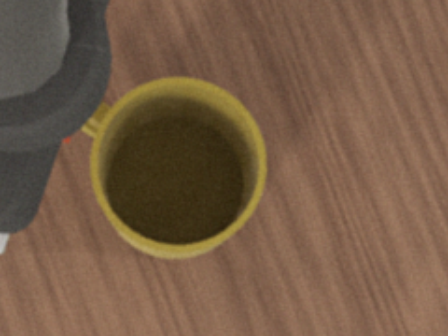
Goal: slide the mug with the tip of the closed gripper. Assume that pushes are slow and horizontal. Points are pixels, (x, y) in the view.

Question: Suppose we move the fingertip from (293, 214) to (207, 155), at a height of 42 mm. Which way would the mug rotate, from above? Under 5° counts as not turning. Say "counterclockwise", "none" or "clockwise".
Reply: counterclockwise
